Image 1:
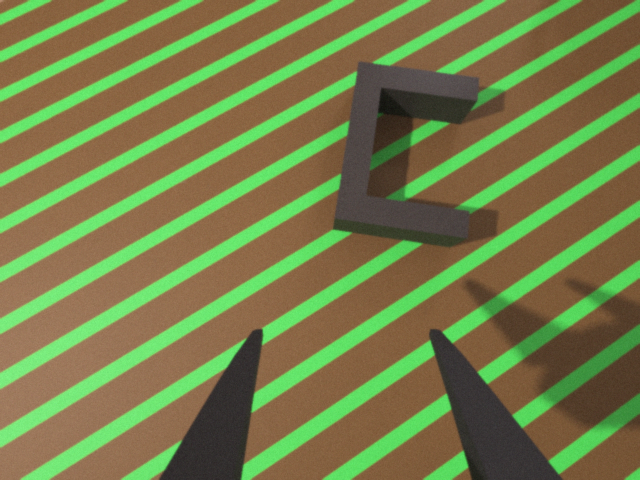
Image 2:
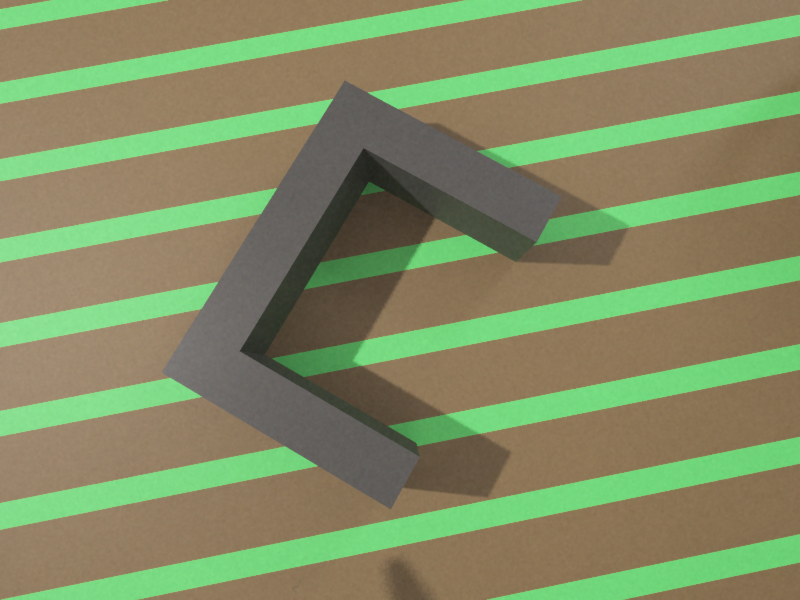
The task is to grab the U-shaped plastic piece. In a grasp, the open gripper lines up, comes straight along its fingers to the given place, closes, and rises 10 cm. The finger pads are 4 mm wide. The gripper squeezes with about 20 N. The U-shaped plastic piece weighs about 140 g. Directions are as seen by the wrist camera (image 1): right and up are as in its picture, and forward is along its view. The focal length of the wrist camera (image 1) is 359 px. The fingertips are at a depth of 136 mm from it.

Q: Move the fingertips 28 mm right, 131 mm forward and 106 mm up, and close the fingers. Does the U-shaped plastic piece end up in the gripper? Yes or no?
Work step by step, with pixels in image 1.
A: Open fingertips: [328, 144] and [413, 144]
Their height above the table: 13 mm
Way in: clear.
The fingers overlap it by 29 mm from their tips.
Width at the pads: 21 mm
Once gripped, the pads press on it head-on.
Weight: about 140 g
Center of mass: [389, 152]
The pads can hold that.
Answer: Yes

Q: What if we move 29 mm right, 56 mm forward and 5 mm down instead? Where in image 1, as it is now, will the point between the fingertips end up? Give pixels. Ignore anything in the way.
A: [392, 314]

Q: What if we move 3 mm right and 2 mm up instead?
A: [355, 326]

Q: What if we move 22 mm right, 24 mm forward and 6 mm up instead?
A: [392, 304]

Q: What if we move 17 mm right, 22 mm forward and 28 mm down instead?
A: [381, 382]
